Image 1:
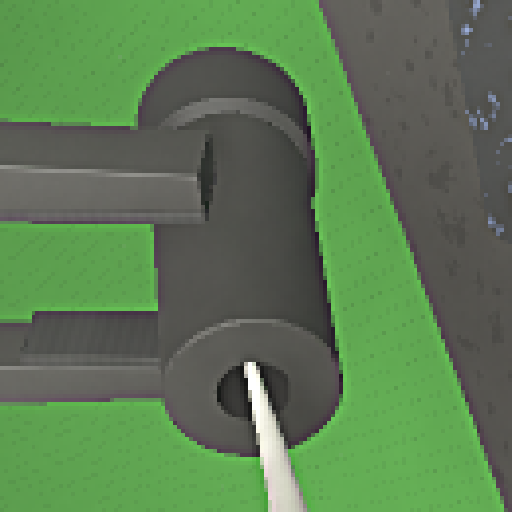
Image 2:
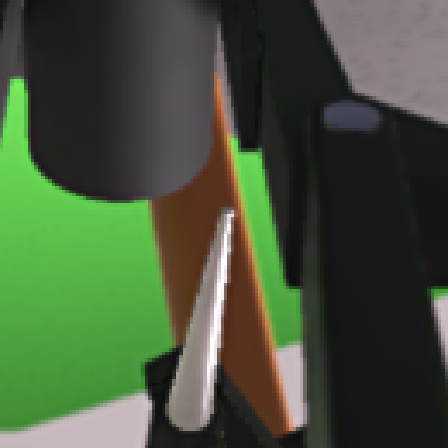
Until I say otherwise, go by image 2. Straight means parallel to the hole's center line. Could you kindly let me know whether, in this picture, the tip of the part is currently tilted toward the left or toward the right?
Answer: The tip is tilted toward the right.
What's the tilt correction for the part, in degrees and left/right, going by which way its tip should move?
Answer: 5° left
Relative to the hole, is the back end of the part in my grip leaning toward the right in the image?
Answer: No
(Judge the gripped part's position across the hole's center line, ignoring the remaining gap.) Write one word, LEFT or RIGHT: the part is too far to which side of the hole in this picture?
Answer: RIGHT
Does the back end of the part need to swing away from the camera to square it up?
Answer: No
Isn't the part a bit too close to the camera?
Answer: No
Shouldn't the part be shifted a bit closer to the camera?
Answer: Yes
